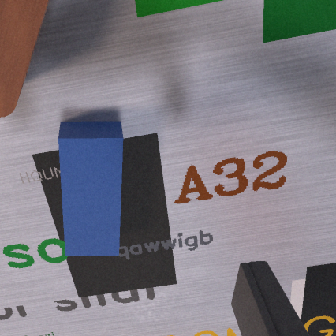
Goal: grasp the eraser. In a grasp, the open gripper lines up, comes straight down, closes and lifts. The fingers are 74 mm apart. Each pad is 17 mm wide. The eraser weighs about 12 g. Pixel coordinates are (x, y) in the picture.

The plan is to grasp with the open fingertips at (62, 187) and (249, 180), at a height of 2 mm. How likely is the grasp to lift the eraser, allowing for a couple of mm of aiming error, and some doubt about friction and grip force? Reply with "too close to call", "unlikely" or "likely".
too close to call
